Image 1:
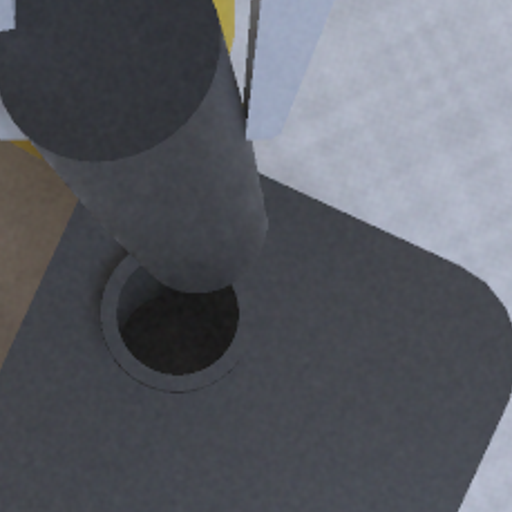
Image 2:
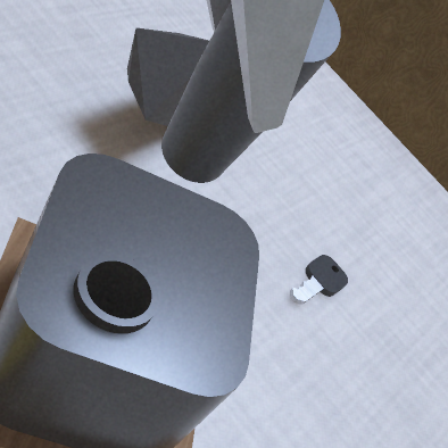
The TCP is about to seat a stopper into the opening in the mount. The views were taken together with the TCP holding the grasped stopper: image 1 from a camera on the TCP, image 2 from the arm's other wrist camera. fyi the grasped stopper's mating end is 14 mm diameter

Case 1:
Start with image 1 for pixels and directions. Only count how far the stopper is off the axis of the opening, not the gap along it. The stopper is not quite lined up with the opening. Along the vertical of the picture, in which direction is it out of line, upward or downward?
Upward

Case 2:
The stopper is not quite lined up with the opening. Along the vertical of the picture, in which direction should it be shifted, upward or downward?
Downward

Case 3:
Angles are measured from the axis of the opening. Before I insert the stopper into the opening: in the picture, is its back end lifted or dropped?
Lifted

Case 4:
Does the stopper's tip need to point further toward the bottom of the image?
No

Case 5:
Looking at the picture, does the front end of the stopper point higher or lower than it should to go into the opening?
lower

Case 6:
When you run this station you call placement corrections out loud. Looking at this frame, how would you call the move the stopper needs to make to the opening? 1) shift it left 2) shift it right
1

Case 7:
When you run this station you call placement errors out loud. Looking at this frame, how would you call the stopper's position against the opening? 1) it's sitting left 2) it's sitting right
2

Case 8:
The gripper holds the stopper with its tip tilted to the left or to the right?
The tip is tilted to the right.

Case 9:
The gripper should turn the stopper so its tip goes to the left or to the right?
So the tip goes to the left.
